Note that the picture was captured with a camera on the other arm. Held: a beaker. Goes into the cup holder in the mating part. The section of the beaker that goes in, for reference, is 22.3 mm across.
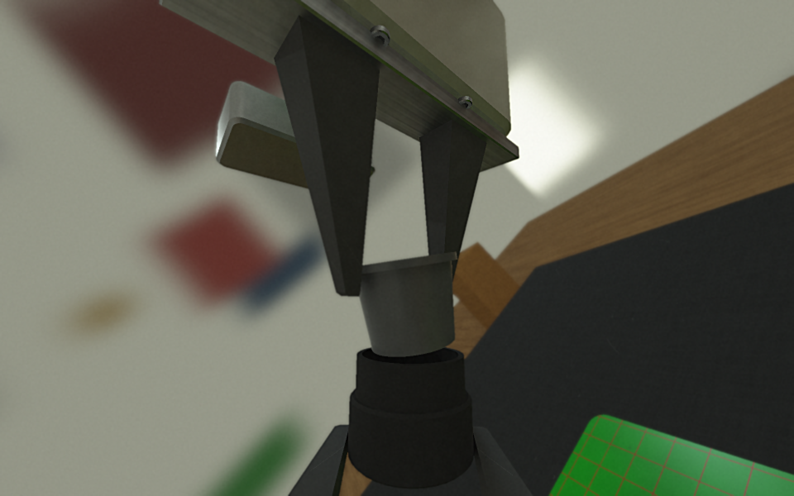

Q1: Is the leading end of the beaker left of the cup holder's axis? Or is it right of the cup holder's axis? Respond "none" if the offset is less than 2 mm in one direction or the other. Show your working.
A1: Leading end at (413, 341), cup holder at (410, 352)
Gap along the axis ≈ 3.3 mm
Pushed straight in, it lands at (413, 354)
Its miss has a component of 3.4 px right
Scale that way ≈ 3.7 px/mm
Offset = 3.4 / 3.7 = 0.9 mm
Answer: none
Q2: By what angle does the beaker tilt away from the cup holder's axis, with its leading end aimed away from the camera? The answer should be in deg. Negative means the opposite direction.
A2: 7
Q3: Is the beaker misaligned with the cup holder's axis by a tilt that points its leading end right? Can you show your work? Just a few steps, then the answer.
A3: Leading end at (413, 341)
20 mm back along its center line: (402, 267)
If it were straight, that would be at (412, 267)
The difference has a component of 10.3 px left
At about 3.63 px/mm, that's 10.3 / 3.63 = 2.8 mm
Its back end leans asin(2.8 / 20) = 8° that way, so its leading end points right
Answer: Yes
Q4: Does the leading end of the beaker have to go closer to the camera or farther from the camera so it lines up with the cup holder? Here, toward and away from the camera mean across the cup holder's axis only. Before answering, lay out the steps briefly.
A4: Leading end at (413, 341), cup holder at (410, 352)
Gap along the axis ≈ 3.3 mm
Pushed straight in, it lands at (413, 354)
Its miss has a component of 2.0 px closer to the camera
Scale that way ≈ 0.72 px/mm
Offset = 2.0 / 0.72 = 2.8 mm
Answer: Farther
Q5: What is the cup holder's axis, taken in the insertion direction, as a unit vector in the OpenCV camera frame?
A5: [0.00, 0.98, -0.18]
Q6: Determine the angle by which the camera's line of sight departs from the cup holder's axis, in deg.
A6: 80
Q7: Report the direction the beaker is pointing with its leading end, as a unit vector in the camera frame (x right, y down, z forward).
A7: [0.14, 0.99, -0.05]
